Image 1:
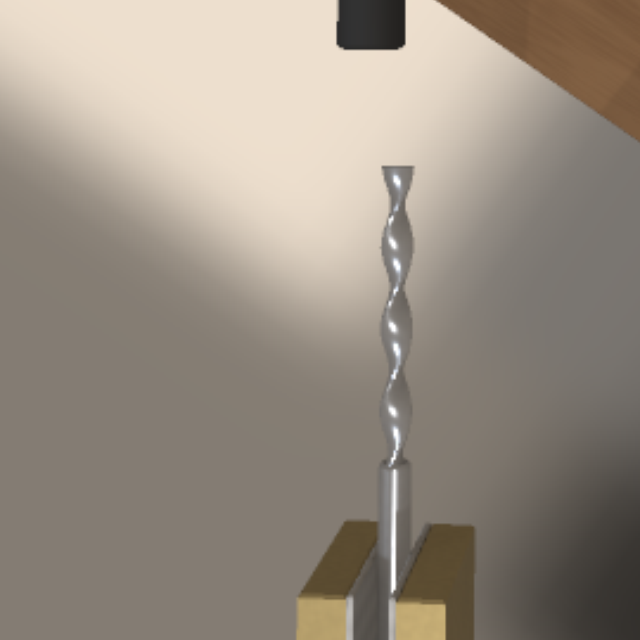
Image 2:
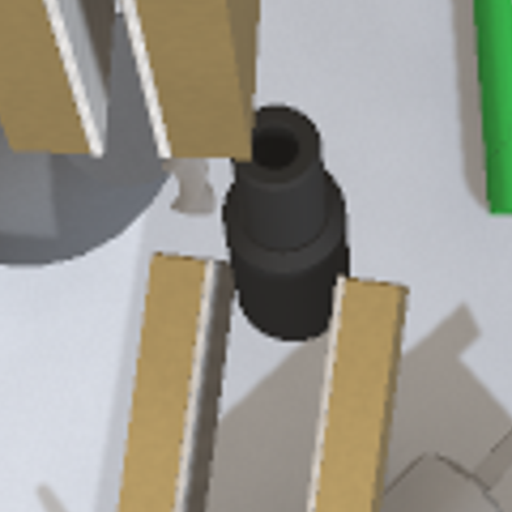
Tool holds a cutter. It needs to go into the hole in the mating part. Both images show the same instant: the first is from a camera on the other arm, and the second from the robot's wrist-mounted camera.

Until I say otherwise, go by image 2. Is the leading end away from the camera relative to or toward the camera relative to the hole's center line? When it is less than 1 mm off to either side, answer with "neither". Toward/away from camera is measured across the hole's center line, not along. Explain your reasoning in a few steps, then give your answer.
Image 2: leading end at (194, 206), hole at (275, 145)
Image 1: leading end at (398, 166), hole at (371, 48)
Let g be the gap along the axis, d the offset away from image 2's camera, and s the offset to the right in image 2
s ≈ -6.5 mm
In image 2 it looks -3.4 mm out along the axis: 0.37 g + 0.93 d + 0.04 s = -3.4
In image 1 it looks 11.2 mm out along the axis: 1.0 g - 0.05 d - 0.02 s = 11.2
Solving: g = 10.7 mm, d = -7.6 mm
Final answer: toward

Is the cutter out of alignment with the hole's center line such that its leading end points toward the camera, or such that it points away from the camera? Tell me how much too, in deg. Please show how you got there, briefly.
Leading end at (194, 206)
10 mm back along its center line: (182, 154)
If it were straight, that would be at (182, 154)
The difference has a component of 0.0 px away from the camera
At about 14.15 px/mm, that's 0.0 / 14.15 = 0.0 mm
Its tail end leans asin(0.0 / 10) = 0° that way
Final answer: 0 degrees

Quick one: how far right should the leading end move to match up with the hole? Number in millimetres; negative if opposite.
6.5

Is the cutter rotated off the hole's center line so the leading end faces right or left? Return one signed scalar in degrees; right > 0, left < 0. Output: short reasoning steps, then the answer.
Leading end at (194, 206)
10 mm back along its center line: (182, 154)
If it were straight, that would be at (182, 154)
The difference has a component of 0.0 px left
At about 15.25 px/mm, that's 0.0 / 15.25 = 0.0 mm
Its tail end leans asin(0.0 / 10) = 0° that way
Final answer: 0
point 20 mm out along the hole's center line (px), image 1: (369, 246)
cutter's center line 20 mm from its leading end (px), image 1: (396, 379)
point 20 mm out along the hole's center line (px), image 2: (261, 37)
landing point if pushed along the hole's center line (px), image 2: (205, 256)
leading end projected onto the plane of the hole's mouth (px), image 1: (399, 53)
